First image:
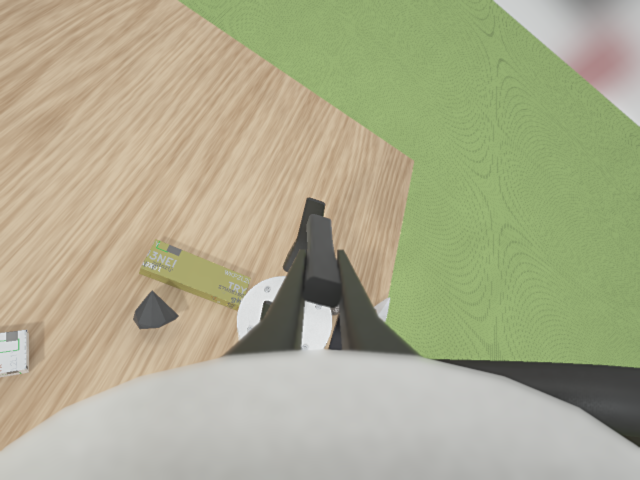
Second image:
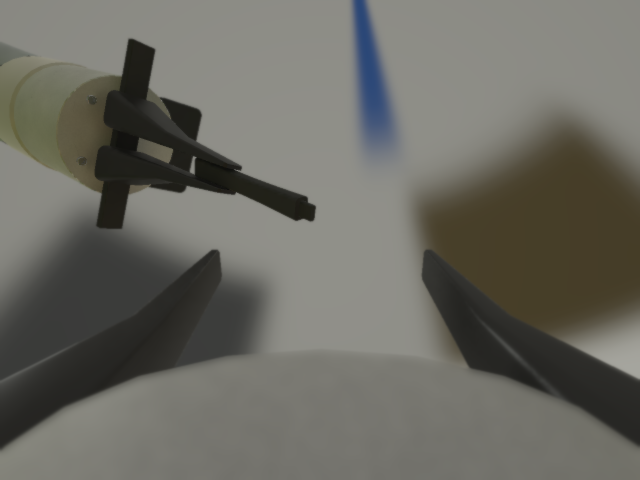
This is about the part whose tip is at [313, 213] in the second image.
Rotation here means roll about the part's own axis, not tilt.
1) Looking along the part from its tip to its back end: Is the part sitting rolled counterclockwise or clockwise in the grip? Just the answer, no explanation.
Counterclockwise
